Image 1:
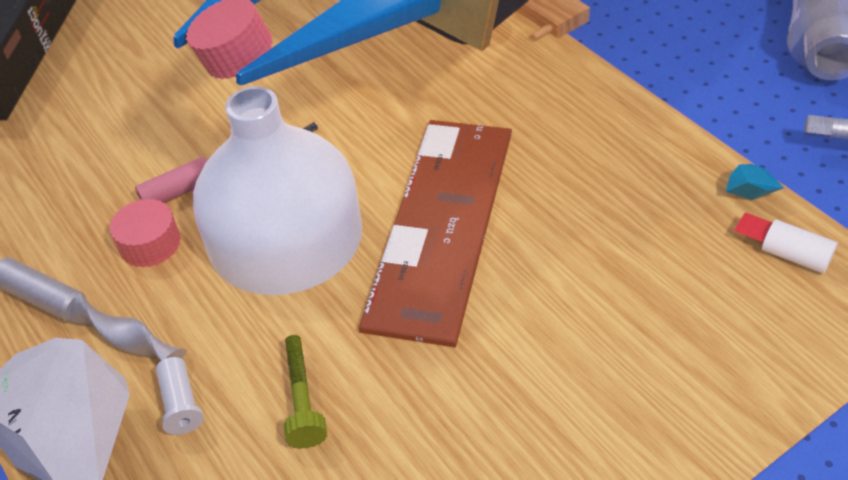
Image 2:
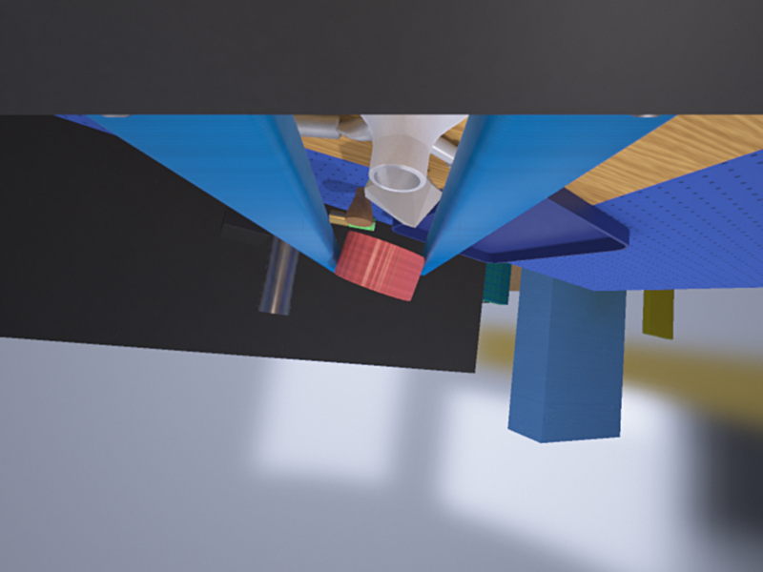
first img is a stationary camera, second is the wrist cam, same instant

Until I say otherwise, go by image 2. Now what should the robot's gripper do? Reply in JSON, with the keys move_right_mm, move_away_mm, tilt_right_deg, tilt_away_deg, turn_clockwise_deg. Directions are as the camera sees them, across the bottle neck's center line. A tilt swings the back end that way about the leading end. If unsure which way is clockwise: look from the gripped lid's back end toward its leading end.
{"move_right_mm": 0.0, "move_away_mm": 0.3, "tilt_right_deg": 12, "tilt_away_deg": -11, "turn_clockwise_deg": 0}
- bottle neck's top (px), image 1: (251, 102)
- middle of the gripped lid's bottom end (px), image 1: (239, 53)
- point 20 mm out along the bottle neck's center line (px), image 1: (239, 58)
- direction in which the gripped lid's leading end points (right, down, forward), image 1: [0.33, 0.61, 0.72]
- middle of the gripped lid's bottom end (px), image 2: (387, 245)
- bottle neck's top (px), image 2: (396, 179)
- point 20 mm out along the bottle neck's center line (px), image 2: (388, 239)
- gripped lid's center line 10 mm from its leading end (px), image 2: (376, 275)
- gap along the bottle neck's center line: 0.022 m
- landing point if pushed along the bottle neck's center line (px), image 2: (397, 179)
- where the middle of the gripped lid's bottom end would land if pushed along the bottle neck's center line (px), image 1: (251, 102)
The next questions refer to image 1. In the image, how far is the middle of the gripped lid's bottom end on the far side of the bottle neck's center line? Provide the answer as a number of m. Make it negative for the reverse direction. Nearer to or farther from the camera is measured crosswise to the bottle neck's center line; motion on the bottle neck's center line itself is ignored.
0.000
